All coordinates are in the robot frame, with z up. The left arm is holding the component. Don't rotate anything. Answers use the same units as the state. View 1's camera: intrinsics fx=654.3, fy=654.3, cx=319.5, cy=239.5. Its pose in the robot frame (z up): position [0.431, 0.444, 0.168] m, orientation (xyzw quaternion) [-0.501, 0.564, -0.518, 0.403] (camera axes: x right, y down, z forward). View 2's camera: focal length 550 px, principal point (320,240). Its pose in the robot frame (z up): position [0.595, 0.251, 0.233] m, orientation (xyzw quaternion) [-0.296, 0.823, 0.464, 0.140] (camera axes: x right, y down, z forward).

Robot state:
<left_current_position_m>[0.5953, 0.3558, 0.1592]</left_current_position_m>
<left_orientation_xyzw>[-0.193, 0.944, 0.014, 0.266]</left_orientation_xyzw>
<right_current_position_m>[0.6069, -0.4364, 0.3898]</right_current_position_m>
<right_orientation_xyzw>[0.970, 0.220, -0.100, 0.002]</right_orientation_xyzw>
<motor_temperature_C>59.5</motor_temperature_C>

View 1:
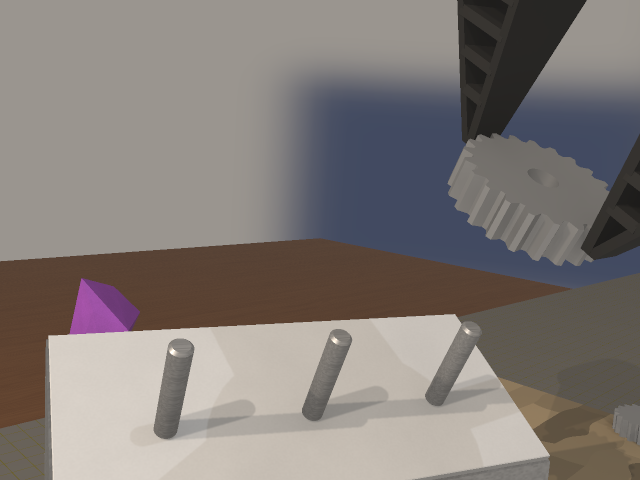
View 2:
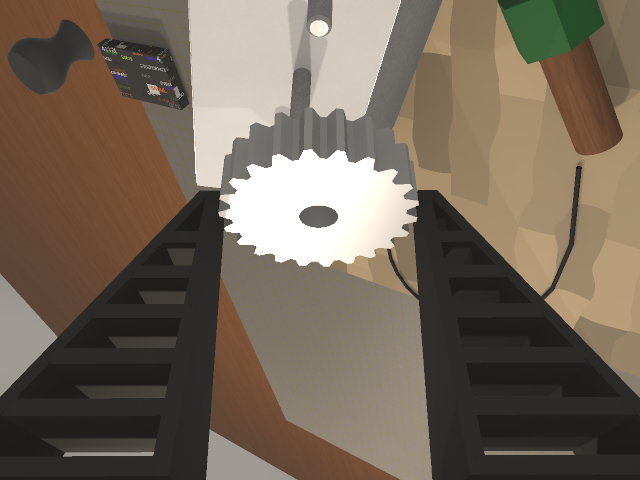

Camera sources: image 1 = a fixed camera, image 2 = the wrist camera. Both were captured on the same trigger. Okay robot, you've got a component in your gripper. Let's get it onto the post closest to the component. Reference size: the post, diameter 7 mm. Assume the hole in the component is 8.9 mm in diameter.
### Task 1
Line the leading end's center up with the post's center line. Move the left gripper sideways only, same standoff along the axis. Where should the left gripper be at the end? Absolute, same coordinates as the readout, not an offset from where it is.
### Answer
[0.5987, 0.3503, 0.1603]
